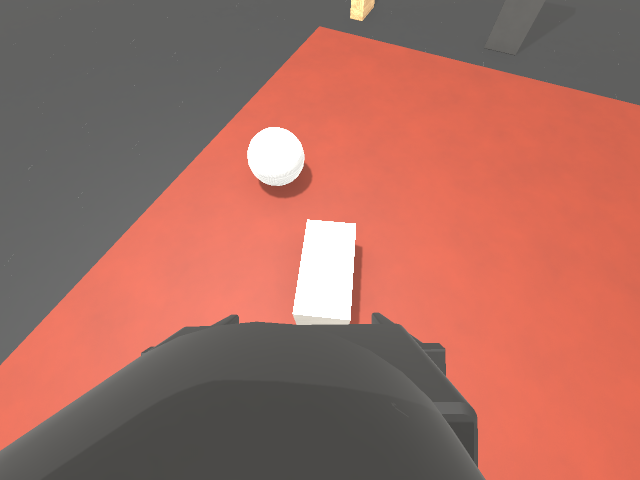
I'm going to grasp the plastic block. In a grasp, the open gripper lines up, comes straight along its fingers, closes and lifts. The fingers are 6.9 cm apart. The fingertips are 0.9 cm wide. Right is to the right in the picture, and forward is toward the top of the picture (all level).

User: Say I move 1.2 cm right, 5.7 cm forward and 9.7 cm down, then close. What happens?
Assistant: The fingers miss it, and close on air.

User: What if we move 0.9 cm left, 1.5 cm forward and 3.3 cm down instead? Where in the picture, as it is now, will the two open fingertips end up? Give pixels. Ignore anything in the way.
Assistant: [240, 311] and [347, 309]

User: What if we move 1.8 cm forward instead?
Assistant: [243, 290] and [368, 288]

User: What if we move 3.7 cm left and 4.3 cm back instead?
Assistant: [145, 418] and [297, 417]

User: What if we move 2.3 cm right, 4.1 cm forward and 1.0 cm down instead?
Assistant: [289, 259] and [401, 257]
